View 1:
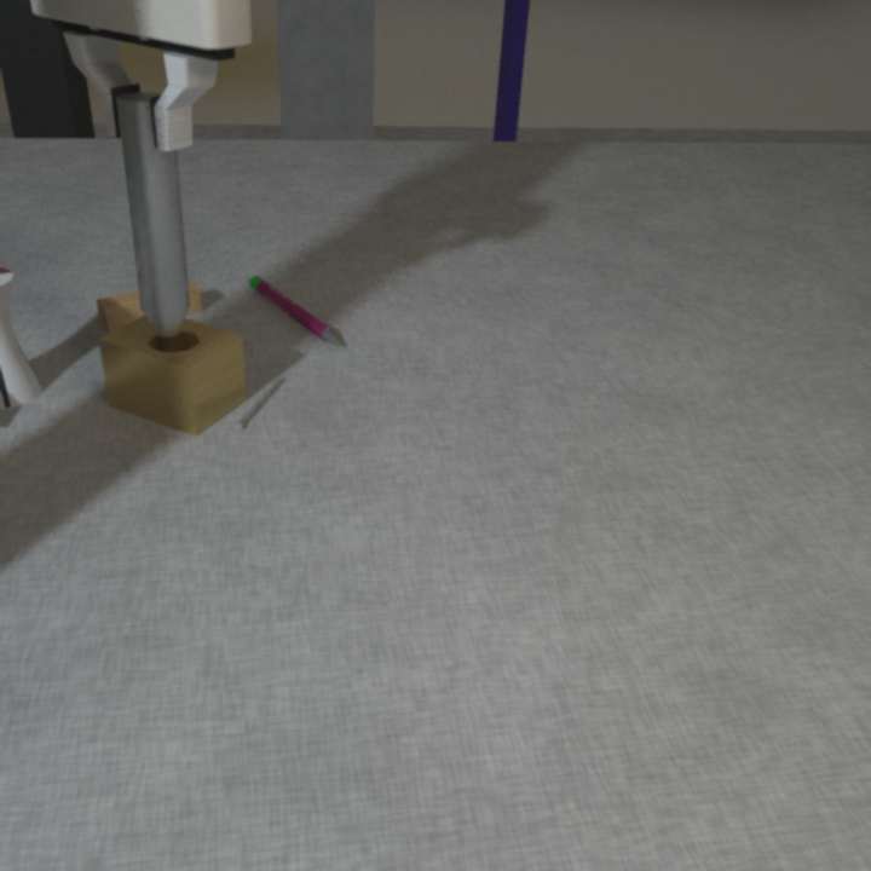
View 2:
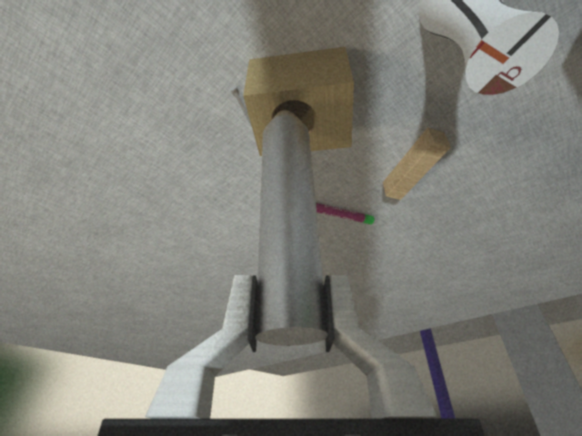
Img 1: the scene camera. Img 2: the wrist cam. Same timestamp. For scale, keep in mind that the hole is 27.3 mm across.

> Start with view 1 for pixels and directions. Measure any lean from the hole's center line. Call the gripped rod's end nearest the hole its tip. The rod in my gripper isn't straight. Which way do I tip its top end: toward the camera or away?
Toward the camera.
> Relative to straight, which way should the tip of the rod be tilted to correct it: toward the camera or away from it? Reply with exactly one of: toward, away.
away
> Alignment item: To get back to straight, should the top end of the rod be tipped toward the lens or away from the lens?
The top end should be tipped 3° toward the lens.
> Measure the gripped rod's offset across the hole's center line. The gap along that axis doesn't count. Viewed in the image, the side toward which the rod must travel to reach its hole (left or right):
Right
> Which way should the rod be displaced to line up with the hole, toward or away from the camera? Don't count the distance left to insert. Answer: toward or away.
away
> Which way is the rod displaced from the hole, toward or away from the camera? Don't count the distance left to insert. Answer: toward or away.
toward
